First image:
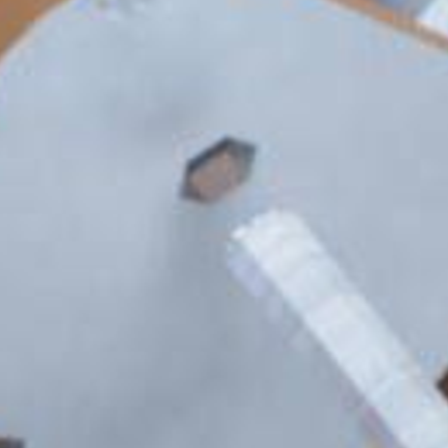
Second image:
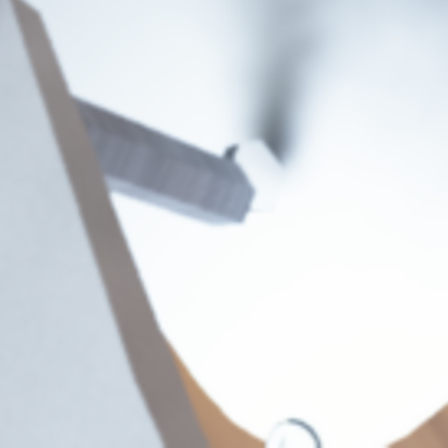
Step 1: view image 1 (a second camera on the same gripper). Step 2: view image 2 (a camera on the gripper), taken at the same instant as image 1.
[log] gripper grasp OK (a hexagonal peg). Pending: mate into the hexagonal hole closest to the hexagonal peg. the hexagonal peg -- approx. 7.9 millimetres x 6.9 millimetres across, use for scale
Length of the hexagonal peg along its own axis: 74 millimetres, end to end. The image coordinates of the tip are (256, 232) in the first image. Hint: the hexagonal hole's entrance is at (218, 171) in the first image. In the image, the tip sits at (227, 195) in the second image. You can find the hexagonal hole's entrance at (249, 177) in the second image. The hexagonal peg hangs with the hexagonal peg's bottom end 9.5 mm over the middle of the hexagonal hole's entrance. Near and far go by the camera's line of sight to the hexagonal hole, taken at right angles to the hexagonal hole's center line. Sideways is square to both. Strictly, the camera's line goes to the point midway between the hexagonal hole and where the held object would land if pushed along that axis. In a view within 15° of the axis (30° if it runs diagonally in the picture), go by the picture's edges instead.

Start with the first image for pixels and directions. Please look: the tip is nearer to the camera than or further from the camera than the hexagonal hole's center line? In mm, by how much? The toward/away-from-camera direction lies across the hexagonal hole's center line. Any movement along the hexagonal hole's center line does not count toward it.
Nearer, 1.5 mm

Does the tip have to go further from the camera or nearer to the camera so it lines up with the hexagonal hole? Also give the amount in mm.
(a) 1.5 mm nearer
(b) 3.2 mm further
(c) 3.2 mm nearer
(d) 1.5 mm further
d

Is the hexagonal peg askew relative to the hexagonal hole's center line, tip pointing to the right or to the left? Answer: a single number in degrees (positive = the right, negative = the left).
-1

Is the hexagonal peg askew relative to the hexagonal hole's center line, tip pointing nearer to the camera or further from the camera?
Nearer

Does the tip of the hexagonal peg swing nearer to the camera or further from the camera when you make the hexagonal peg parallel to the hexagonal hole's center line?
Further

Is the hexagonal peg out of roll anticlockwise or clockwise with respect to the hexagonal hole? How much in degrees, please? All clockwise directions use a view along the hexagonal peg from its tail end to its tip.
Clockwise, 1°

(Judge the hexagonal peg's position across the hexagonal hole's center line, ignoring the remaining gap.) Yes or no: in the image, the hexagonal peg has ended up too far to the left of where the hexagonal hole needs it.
Yes

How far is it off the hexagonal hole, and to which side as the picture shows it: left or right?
0.6 mm to the left
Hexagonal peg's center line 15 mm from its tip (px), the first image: (351, 351)
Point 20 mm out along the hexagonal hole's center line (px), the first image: (323, 309)
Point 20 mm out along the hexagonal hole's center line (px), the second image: (181, 191)
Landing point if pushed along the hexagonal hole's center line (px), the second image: (258, 188)
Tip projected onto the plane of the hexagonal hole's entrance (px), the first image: (207, 168)

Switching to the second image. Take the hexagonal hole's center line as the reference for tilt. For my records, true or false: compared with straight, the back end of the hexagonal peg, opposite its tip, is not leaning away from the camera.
False
